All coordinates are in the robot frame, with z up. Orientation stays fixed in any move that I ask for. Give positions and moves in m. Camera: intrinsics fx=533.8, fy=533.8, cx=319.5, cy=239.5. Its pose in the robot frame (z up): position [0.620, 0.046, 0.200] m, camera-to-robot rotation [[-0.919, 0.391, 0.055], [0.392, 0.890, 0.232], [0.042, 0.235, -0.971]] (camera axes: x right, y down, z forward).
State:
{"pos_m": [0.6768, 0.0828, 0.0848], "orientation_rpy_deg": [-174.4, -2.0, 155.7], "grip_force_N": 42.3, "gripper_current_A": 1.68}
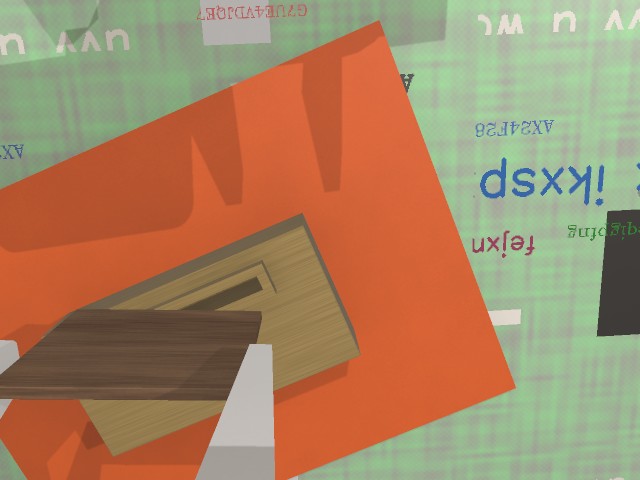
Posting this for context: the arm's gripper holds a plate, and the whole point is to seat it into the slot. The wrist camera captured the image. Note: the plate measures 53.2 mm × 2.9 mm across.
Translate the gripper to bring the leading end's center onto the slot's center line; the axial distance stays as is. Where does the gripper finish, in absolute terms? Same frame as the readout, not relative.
[0.6808, 0.0901, 0.0848]
